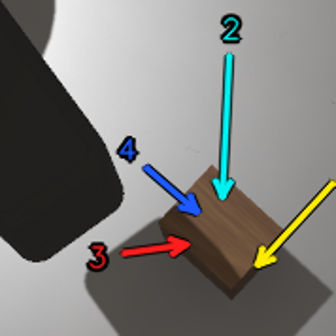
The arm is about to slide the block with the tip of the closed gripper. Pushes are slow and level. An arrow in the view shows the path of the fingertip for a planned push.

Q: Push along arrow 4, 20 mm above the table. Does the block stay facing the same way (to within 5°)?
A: Yes
